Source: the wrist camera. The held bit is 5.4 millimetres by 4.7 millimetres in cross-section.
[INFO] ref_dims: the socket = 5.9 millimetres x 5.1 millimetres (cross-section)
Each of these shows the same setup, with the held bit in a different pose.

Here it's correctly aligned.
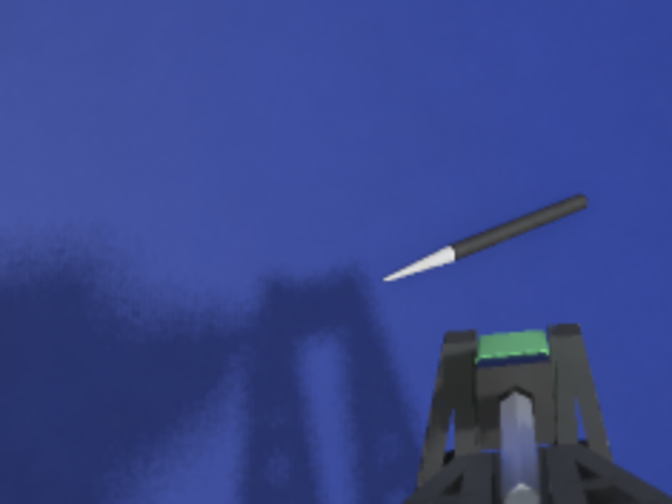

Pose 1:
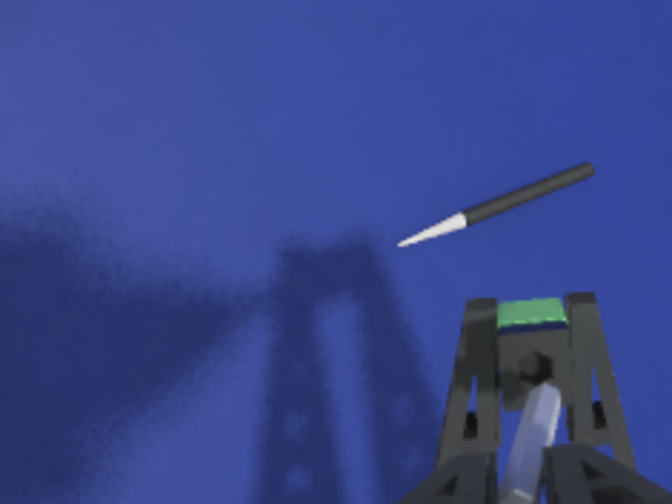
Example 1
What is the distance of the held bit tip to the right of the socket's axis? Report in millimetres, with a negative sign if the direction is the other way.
0.9

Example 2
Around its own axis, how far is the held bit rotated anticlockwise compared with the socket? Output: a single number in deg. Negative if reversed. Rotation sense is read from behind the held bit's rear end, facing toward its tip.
1

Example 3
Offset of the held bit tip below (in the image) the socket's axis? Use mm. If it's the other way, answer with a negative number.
1.2

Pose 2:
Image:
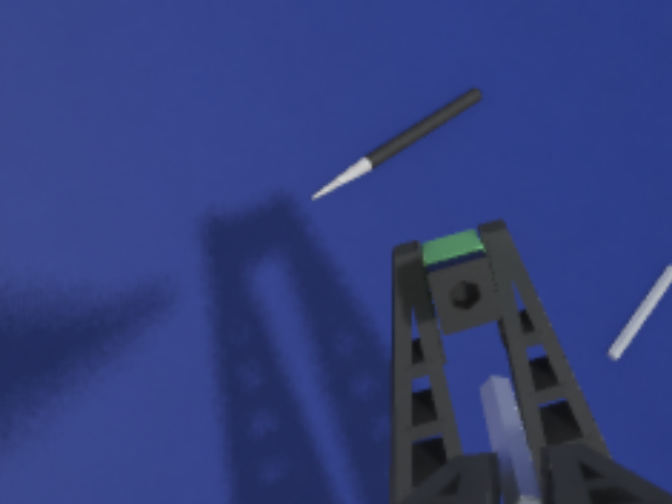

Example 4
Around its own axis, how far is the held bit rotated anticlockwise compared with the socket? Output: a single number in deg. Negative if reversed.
4

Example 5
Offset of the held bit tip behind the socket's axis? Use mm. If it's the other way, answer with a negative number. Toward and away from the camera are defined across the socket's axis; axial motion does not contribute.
2.0

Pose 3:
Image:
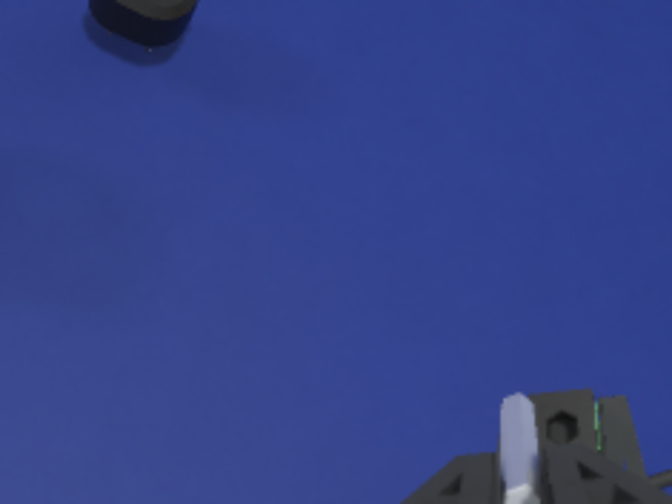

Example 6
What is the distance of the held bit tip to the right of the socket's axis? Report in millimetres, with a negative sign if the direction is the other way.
-5.5

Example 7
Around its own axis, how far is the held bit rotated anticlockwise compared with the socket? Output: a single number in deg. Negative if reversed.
-16

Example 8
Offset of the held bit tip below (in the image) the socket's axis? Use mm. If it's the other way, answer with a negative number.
1.1

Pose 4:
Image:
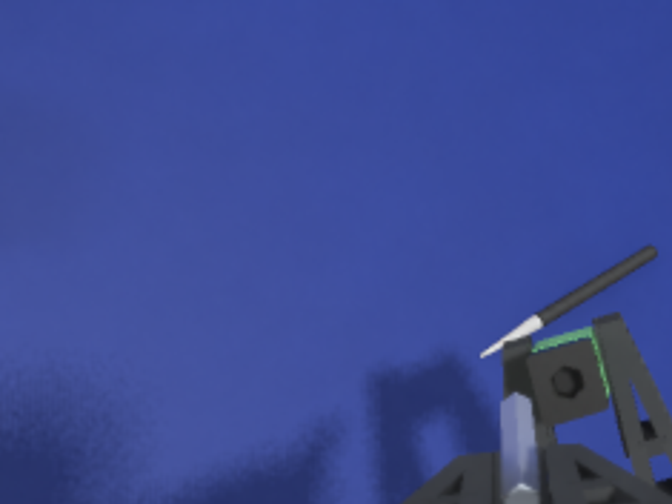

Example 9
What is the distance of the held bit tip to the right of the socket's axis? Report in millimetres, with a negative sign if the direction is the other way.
-7.2

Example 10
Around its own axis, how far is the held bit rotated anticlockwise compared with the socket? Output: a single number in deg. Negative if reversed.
-12

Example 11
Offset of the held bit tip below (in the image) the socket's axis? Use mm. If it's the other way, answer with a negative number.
0.5
